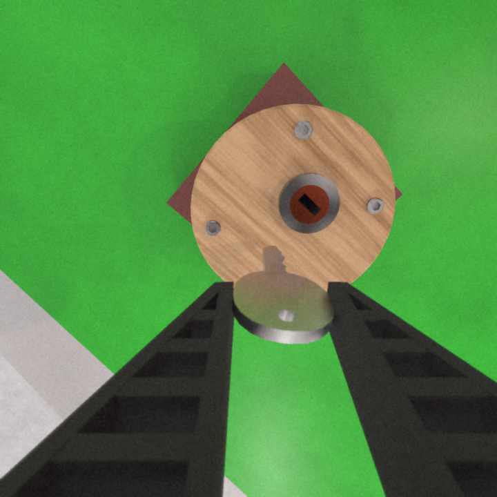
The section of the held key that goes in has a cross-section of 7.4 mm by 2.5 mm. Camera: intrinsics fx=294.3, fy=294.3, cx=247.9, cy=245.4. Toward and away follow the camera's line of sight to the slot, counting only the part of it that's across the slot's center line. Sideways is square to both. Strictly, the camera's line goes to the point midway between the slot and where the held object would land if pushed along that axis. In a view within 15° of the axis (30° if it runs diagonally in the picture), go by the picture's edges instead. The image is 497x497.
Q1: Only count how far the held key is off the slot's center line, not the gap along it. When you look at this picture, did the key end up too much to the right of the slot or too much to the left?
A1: left

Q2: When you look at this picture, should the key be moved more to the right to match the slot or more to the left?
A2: right

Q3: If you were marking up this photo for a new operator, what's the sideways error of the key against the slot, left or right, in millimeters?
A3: Left, 17.3 mm

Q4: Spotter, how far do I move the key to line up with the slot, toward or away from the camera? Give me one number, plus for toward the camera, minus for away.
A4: +8.4 mm

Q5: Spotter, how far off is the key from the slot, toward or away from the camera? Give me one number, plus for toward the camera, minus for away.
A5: -8.4 mm

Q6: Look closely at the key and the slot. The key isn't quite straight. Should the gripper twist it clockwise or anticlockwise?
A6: clockwise

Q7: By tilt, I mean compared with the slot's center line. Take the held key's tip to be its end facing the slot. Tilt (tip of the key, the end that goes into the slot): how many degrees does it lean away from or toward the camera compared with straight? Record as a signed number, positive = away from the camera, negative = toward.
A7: -4°

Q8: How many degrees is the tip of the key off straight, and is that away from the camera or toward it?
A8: 4°, toward the camera

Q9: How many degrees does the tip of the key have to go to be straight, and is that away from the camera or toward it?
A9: 4°, away from the camera

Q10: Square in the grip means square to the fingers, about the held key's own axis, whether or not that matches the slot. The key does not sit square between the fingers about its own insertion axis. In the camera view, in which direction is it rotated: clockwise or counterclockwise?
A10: Clockwise
